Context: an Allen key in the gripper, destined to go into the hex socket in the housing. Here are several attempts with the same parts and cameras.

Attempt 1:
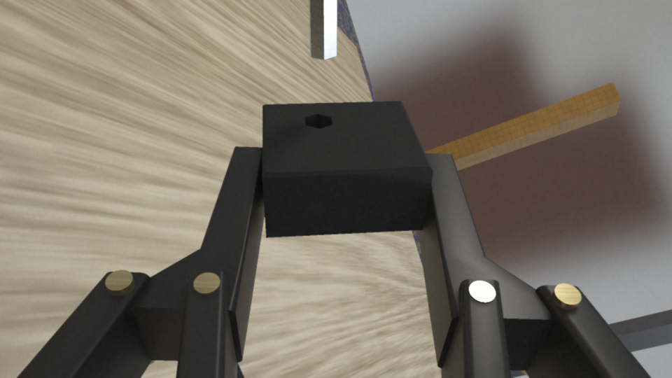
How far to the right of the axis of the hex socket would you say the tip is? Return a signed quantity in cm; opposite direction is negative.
0.09
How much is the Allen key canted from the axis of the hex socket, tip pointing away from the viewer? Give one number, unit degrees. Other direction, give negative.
2
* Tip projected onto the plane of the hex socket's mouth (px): (322, 112)
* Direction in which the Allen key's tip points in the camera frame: [-0.01, 0.79, 0.62]

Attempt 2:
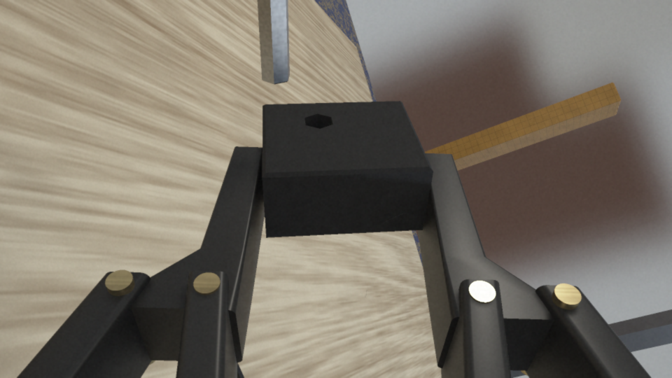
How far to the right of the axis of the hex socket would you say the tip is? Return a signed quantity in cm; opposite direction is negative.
-0.97
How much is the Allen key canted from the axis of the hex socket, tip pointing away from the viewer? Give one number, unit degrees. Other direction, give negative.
0
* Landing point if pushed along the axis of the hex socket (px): (278, 128)
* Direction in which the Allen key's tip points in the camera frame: [-0.03, 0.81, 0.59]

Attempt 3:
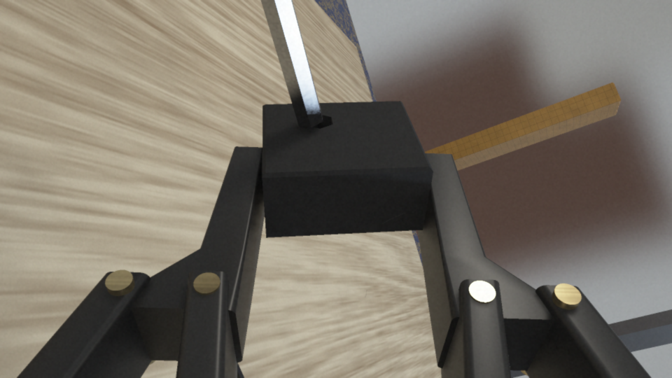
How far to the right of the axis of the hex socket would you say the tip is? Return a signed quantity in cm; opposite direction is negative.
-0.18
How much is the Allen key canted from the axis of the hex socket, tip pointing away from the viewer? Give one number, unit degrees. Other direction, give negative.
6
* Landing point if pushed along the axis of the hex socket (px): (310, 126)
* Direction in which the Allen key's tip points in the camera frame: [0.20, 0.73, 0.65]

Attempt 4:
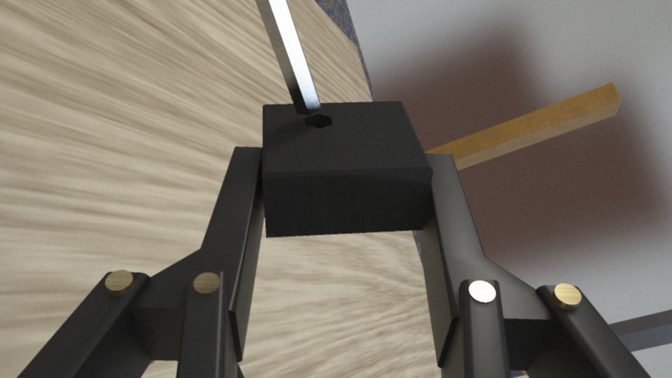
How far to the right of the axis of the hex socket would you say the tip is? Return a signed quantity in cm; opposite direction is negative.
-0.23
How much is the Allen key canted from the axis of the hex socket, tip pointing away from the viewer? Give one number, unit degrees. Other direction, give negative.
8
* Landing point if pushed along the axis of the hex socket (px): (309, 121)
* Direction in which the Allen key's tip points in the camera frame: [0.25, 0.70, 0.67]

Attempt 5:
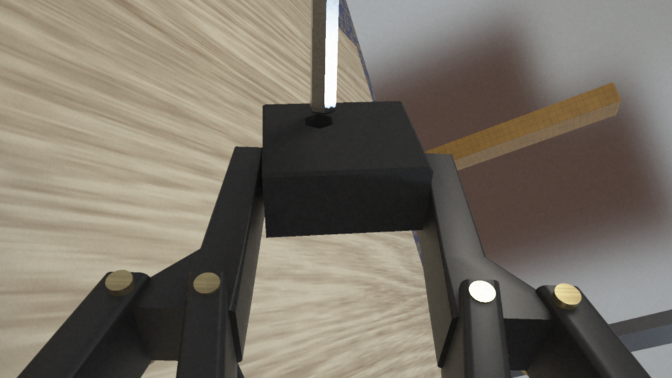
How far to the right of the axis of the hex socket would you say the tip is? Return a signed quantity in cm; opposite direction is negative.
0.10
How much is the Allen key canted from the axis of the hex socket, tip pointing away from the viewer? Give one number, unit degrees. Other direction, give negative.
-10
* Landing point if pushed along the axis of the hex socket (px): (322, 117)
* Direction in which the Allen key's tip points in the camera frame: [-0.03, 0.90, 0.44]

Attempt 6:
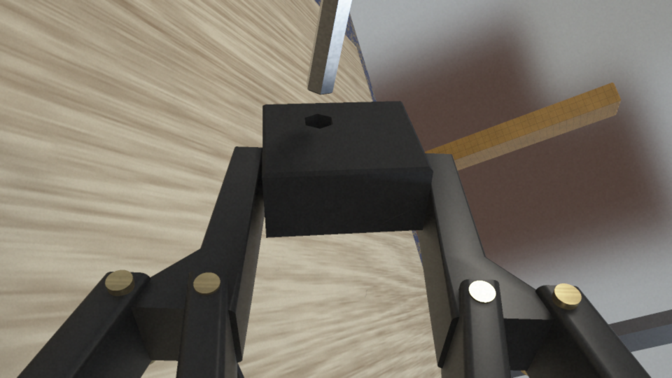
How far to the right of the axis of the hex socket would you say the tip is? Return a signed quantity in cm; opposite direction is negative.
0.01
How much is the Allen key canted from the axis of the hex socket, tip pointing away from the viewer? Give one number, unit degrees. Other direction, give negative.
-1
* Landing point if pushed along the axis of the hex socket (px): (318, 125)
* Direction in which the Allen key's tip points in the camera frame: [-0.19, 0.81, 0.56]

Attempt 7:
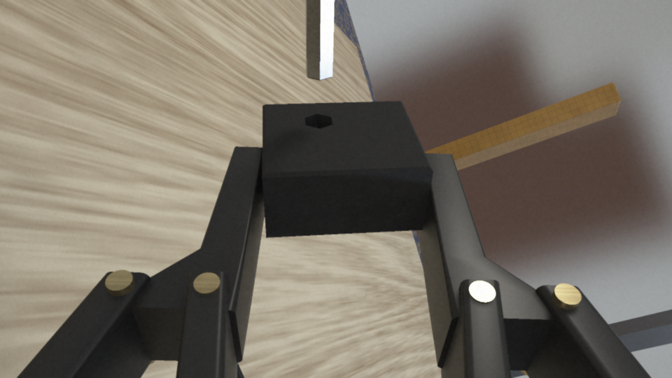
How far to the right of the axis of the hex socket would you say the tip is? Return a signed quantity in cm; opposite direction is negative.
0.00
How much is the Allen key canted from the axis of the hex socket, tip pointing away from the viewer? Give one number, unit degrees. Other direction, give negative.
0
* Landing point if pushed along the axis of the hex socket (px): (318, 121)
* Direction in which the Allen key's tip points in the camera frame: [-0.03, 0.81, 0.59]

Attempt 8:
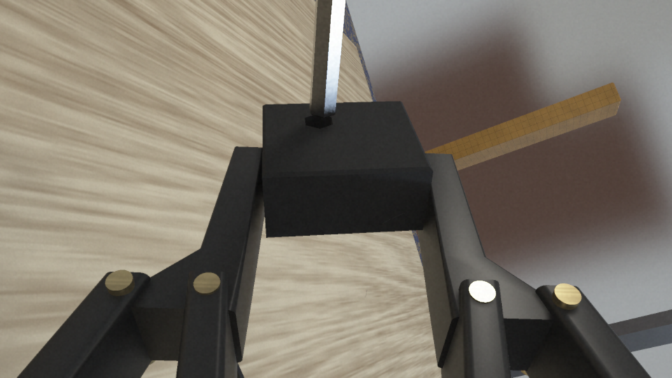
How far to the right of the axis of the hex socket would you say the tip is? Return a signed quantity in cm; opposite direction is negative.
0.08
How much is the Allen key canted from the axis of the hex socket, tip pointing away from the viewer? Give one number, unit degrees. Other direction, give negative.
-2
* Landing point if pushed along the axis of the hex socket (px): (321, 123)
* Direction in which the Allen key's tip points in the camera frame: [-0.08, 0.83, 0.55]
